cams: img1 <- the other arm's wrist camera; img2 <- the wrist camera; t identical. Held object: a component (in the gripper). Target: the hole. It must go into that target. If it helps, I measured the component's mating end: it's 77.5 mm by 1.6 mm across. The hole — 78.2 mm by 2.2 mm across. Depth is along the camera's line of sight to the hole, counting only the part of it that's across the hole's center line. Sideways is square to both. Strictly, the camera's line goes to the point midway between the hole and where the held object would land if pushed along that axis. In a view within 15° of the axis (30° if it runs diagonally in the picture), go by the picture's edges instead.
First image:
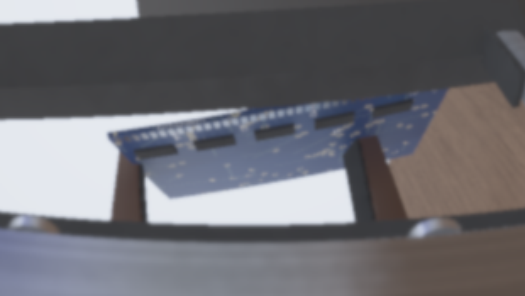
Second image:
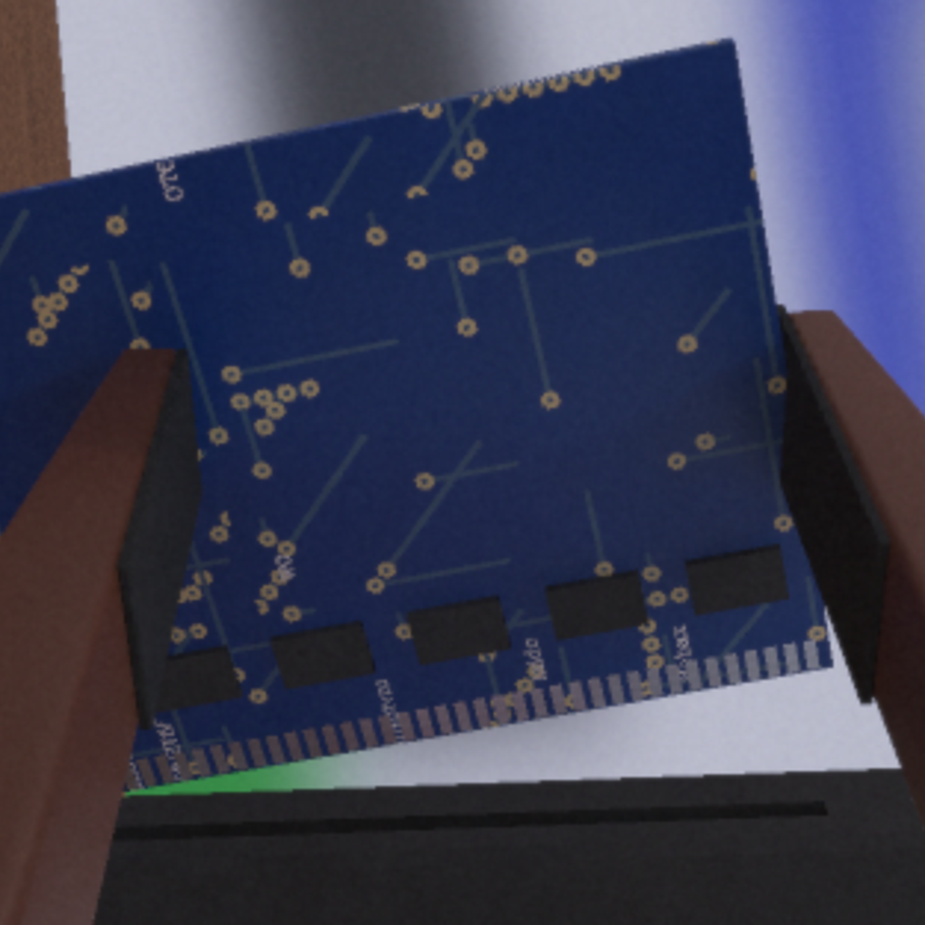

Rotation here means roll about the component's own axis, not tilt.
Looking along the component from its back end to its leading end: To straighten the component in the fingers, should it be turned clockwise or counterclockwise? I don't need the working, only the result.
Counterclockwise
